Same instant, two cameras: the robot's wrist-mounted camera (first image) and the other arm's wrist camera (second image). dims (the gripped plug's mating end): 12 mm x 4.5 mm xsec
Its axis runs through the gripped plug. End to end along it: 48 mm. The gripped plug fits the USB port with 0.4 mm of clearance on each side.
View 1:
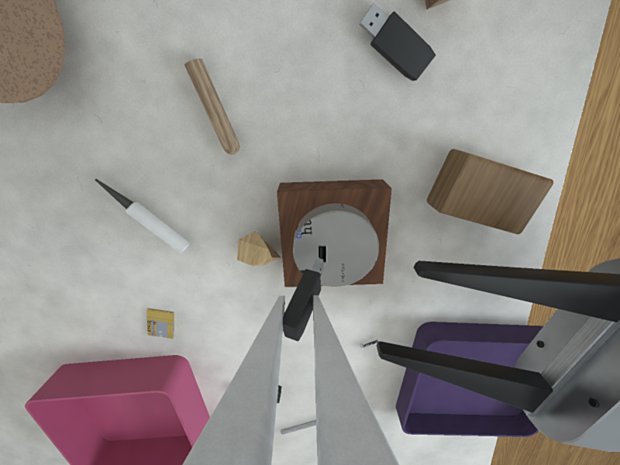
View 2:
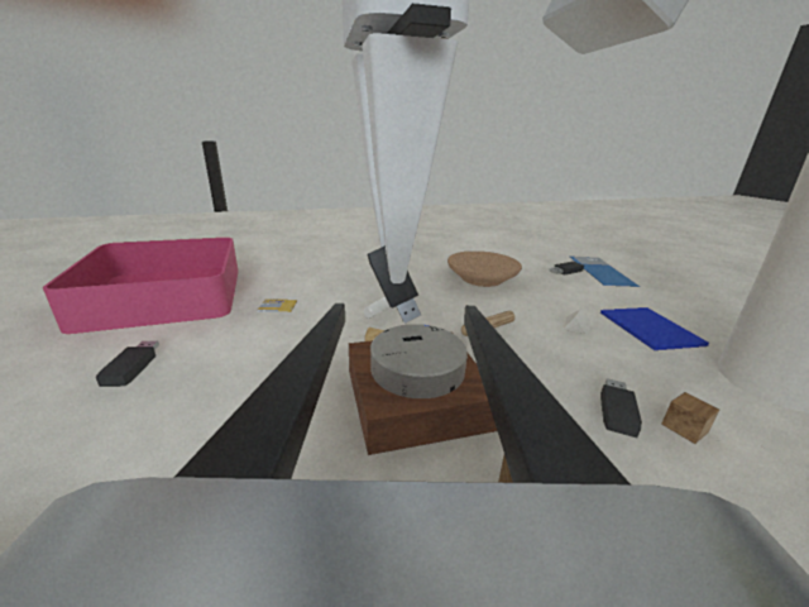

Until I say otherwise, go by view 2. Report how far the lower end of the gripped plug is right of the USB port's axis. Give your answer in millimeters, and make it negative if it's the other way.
-1
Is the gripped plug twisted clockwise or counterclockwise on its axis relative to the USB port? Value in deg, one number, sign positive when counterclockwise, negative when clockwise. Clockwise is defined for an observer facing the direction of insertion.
-2
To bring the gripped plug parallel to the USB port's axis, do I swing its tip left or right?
left
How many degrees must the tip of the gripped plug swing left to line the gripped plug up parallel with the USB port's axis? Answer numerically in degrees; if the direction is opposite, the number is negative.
27
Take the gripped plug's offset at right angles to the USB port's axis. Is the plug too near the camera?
No
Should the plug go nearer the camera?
Yes
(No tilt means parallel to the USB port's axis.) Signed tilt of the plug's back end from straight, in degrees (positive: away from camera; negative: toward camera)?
+17°
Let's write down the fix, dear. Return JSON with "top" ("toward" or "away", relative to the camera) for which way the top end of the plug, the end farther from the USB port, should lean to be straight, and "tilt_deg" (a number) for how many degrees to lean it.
{"top": "toward", "tilt_deg": 17}
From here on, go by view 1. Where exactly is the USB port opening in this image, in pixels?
(322, 254)
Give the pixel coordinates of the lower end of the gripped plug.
(320, 264)
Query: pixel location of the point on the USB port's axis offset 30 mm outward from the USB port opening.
(325, 279)
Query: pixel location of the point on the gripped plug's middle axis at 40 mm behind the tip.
(295, 319)
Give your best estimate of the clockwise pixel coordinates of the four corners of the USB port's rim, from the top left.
(318, 246), (326, 245), (326, 262), (318, 262)
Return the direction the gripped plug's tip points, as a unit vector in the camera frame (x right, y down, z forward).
[0.36, -0.69, 0.62]
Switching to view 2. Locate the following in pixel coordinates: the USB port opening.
(412, 338)
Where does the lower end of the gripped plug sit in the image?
(412, 319)
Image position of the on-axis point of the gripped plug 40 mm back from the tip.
(385, 260)
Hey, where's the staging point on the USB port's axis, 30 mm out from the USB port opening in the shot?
(414, 295)
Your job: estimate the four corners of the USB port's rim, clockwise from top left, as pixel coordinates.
(401, 337), (421, 335), (423, 339), (404, 341)
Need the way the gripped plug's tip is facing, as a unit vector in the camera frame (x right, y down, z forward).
[0.42, 0.90, 0.12]
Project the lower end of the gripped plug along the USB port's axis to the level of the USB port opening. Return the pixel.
(411, 337)
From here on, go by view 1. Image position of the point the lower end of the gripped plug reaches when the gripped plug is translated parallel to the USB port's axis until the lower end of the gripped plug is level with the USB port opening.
(319, 254)
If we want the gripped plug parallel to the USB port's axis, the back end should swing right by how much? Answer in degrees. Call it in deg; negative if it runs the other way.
24
